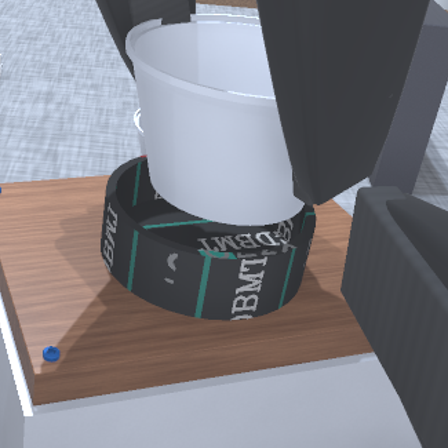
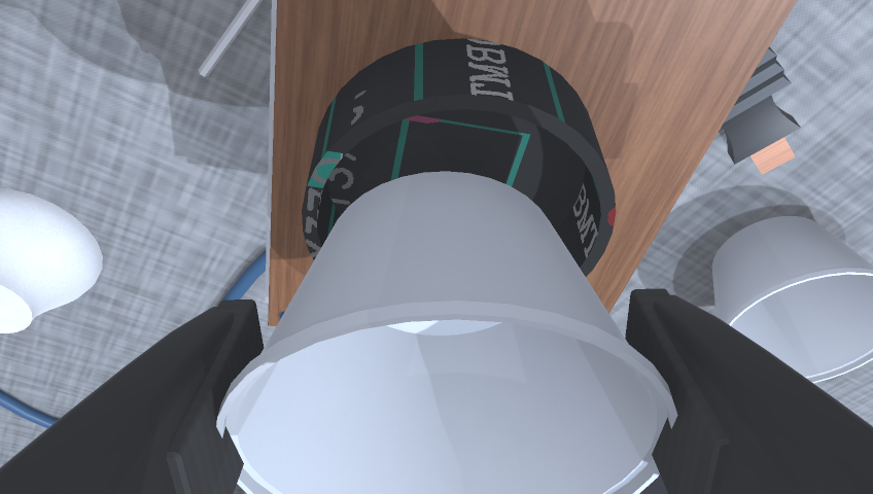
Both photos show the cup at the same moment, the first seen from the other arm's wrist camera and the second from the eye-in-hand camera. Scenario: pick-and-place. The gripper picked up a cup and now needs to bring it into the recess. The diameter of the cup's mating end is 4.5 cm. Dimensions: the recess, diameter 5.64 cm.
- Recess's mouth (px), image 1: [209, 197]
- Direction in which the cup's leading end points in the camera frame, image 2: [-0.01, -0.69, 0.72]
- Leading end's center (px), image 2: [442, 263]
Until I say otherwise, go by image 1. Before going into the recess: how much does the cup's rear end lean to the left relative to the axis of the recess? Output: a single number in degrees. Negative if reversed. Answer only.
0
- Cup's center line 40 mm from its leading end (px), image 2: [447, 452]
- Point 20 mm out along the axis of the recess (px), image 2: [462, 307]
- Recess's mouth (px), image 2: [458, 231]
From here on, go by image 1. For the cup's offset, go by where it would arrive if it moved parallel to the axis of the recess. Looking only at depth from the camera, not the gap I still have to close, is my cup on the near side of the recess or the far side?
It's on the near side.
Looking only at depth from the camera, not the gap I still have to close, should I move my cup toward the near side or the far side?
Toward the far side.
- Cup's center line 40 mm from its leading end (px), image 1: [250, 54]
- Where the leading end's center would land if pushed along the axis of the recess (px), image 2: [441, 241]
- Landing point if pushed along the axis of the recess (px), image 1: [222, 201]
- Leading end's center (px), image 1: [226, 183]
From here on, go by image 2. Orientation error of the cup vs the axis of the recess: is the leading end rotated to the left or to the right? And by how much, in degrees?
0 degrees
